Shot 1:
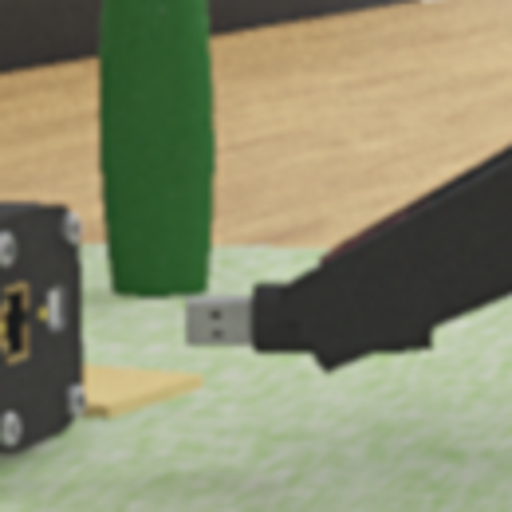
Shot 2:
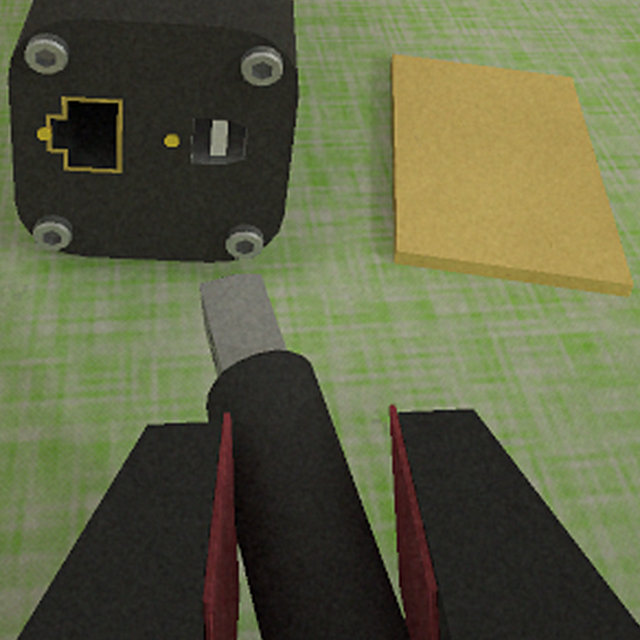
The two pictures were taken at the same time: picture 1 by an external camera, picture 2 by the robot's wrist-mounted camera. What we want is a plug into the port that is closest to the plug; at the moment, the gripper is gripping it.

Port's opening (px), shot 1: (58, 308)
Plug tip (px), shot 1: (187, 318)
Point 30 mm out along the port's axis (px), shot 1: (209, 315)
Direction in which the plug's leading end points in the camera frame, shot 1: [-0.96, 0.00, 0.27]
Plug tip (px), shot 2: (231, 297)
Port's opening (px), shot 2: (219, 142)
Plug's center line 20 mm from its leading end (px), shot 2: (281, 462)
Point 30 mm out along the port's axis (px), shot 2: (209, 329)
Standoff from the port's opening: 25 mm
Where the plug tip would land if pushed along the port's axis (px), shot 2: (235, 150)
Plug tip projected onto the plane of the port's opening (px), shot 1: (64, 312)

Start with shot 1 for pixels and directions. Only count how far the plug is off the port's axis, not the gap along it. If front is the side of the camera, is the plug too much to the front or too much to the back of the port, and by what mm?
Too much to the back, 3 mm.

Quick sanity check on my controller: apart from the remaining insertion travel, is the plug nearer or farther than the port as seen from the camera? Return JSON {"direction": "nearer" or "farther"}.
{"direction": "farther"}

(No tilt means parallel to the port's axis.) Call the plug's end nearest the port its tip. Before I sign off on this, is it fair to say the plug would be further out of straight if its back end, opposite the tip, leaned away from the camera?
Yes

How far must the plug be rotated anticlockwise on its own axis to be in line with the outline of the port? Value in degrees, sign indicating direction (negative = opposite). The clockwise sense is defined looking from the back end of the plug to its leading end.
-8

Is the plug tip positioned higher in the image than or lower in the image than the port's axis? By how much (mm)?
1 mm lower

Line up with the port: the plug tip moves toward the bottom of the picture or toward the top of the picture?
Up

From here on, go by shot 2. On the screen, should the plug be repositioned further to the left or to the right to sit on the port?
It should be repositioned further to the left.

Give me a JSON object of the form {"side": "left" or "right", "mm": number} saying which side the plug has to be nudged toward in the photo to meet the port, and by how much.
{"side": "left", "mm": 2}
